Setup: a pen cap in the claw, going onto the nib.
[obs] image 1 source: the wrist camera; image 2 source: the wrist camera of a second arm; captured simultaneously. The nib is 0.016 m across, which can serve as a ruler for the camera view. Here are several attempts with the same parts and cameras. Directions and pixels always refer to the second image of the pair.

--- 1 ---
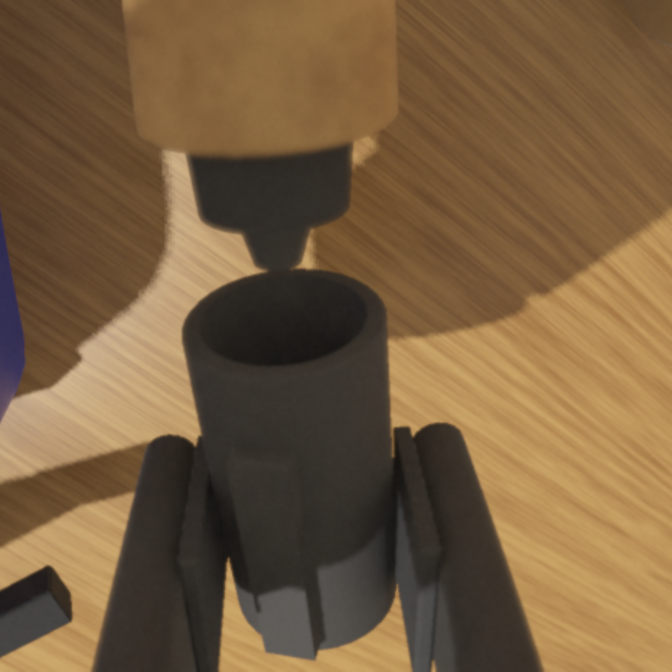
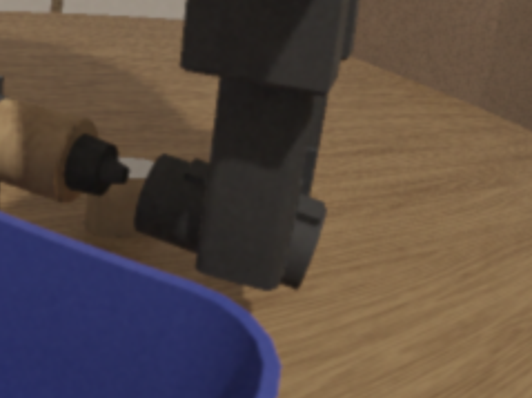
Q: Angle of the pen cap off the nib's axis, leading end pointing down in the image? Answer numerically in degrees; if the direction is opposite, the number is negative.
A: -3
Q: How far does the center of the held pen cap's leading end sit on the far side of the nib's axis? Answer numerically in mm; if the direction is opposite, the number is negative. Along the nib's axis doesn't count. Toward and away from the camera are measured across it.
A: 1.1
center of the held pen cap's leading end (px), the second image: [150, 192]
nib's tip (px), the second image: [125, 176]

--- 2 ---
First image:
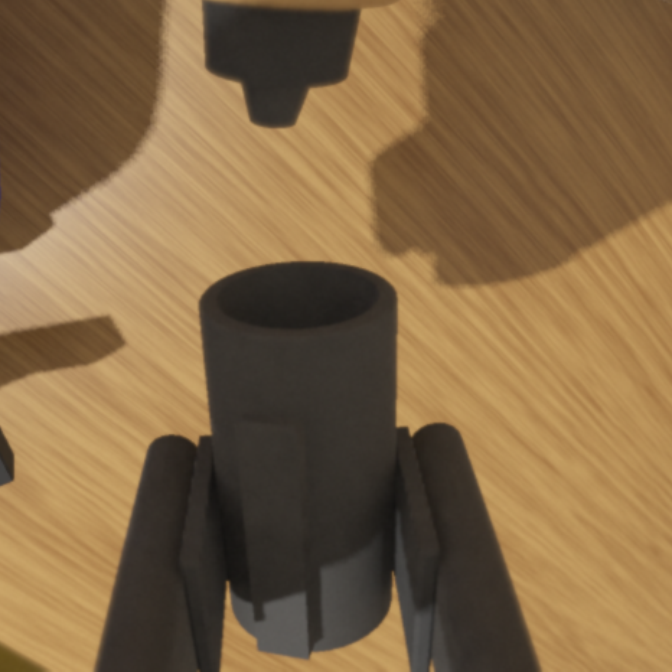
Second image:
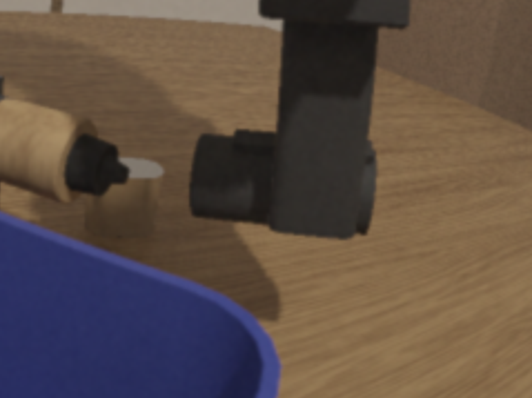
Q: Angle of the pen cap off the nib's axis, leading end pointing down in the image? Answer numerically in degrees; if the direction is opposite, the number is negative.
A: 9
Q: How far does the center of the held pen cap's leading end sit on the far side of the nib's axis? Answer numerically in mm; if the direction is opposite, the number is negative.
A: 1.9
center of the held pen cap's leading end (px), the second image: [198, 175]
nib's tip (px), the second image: [125, 176]

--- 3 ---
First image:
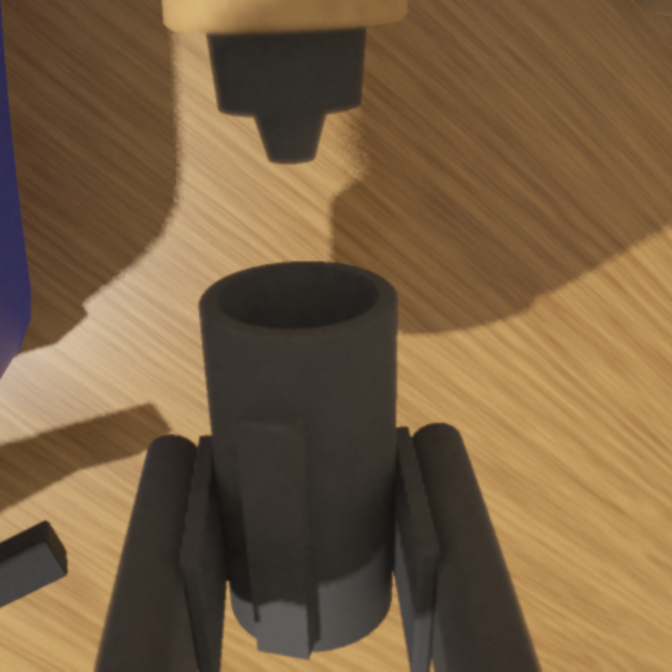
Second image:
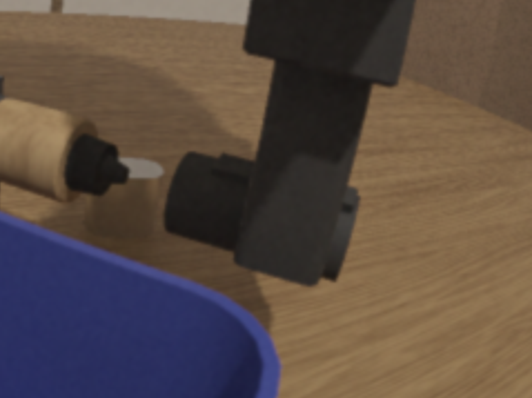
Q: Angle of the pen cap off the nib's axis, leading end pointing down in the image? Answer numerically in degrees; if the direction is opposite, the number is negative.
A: 0
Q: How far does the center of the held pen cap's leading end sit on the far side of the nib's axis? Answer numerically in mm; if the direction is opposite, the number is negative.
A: 0.0
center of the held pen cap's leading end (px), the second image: [179, 191]
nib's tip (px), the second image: [125, 176]

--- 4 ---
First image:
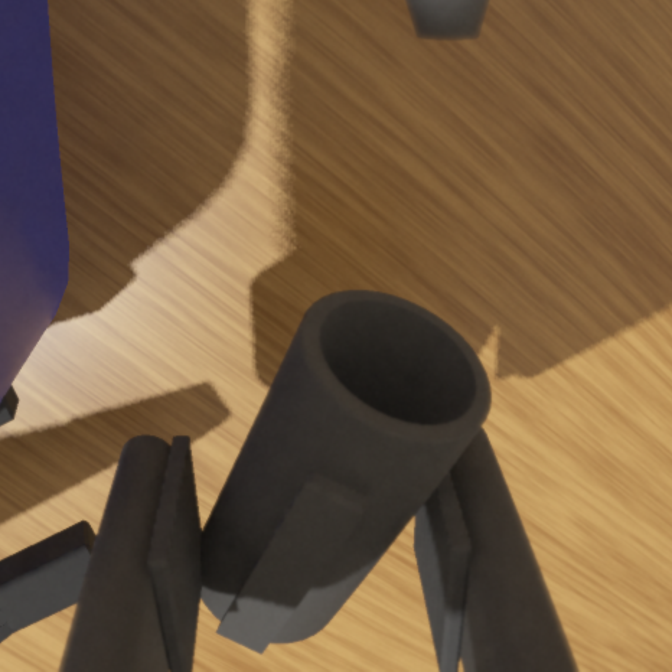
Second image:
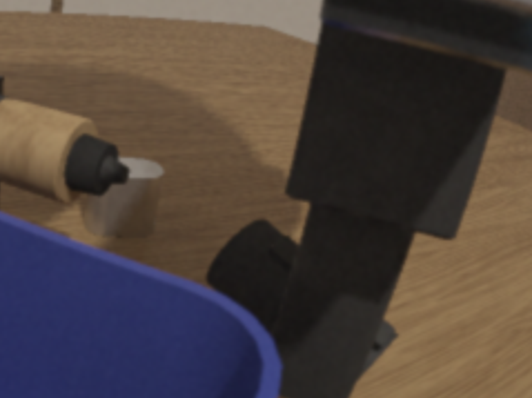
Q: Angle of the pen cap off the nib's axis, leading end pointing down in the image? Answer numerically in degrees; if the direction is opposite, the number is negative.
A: -24
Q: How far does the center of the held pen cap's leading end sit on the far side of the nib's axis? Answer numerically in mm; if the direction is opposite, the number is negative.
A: 2.3
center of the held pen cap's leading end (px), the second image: [236, 251]
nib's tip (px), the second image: [125, 176]

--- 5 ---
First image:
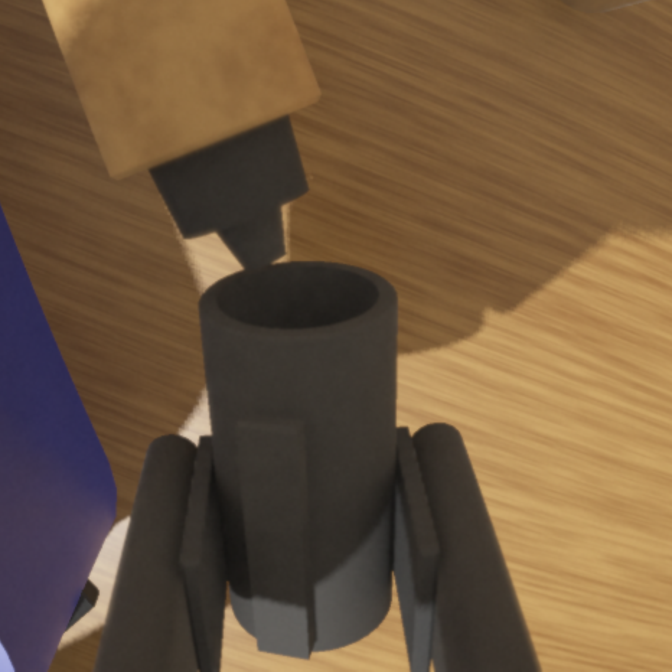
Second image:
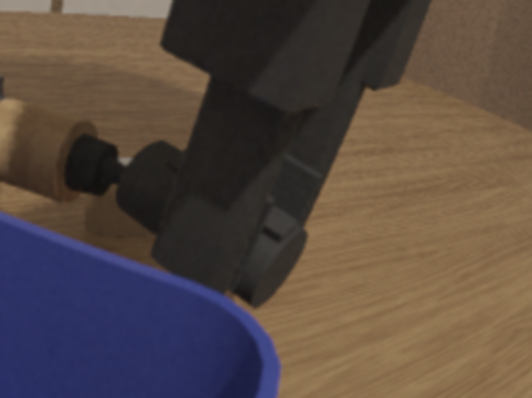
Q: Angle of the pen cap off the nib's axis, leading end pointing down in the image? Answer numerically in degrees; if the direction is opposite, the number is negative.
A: -16
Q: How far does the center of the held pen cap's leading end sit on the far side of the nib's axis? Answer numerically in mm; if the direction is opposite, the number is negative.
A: 1.6
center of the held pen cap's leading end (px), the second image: [145, 176]
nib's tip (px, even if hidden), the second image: [125, 176]

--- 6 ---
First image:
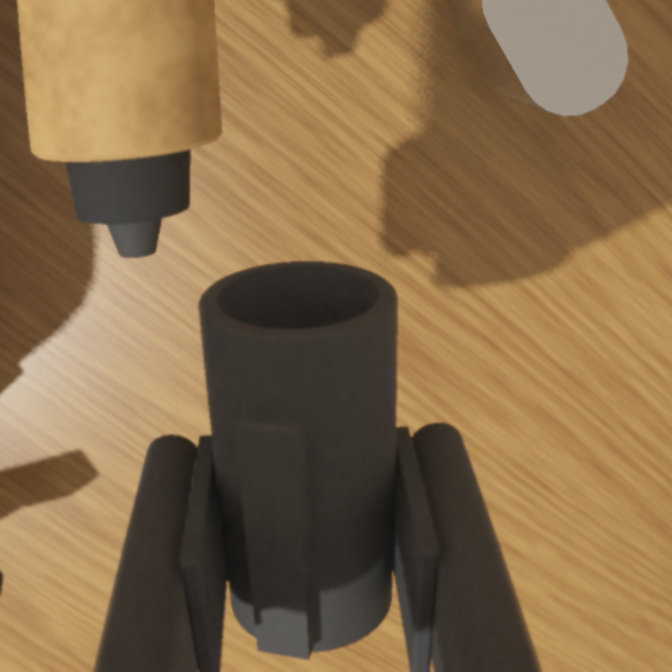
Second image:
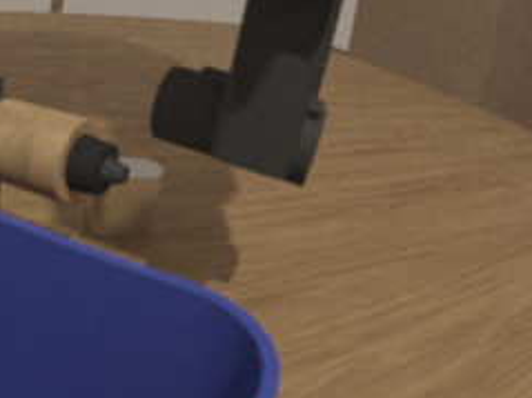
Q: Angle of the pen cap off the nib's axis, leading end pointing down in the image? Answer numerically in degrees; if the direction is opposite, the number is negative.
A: -4
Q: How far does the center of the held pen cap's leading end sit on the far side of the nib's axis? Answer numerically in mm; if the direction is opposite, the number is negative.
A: 13.1
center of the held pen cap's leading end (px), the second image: [166, 101]
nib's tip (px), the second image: [125, 176]
